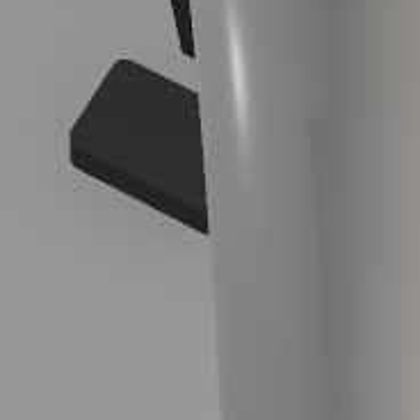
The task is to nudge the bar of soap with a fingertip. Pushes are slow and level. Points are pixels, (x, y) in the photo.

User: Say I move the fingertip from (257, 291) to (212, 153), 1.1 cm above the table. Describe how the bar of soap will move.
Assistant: It slides, and turns counterclockwise by about 15° (seen from above).
